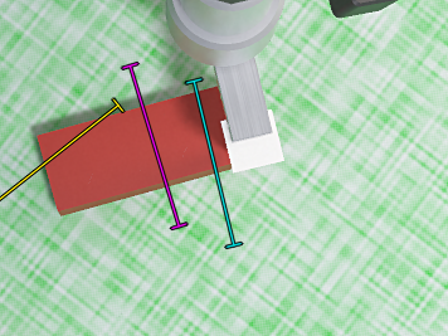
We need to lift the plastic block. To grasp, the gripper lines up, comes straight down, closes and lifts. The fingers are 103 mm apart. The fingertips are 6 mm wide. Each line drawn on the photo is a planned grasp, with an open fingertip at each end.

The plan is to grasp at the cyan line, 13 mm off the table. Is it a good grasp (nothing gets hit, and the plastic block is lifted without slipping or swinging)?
Yes
